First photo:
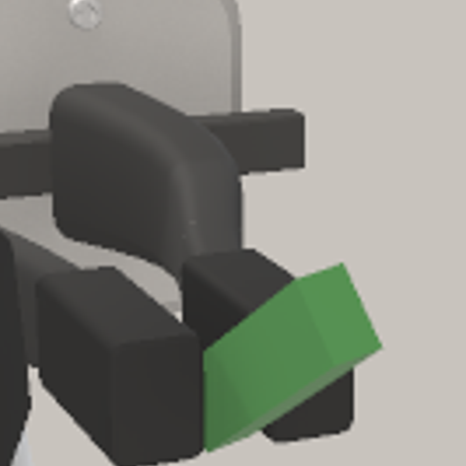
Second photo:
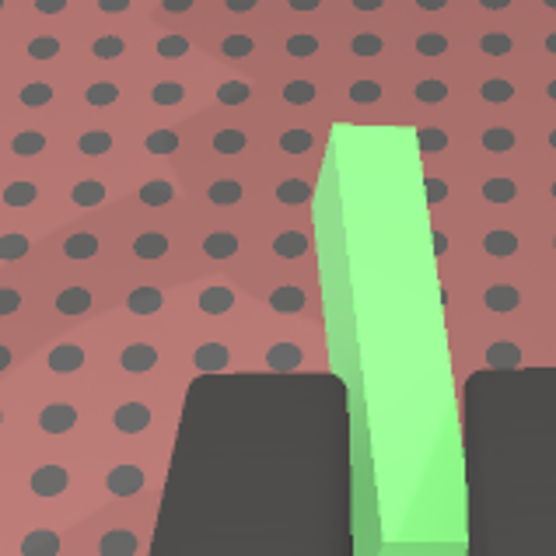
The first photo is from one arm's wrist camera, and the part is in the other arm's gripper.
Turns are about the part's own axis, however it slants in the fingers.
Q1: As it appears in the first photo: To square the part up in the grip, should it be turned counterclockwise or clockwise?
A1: Clockwise
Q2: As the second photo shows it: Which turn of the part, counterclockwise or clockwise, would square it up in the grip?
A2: Counterclockwise
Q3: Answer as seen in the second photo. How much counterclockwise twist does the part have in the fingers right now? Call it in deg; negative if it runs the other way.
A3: -12
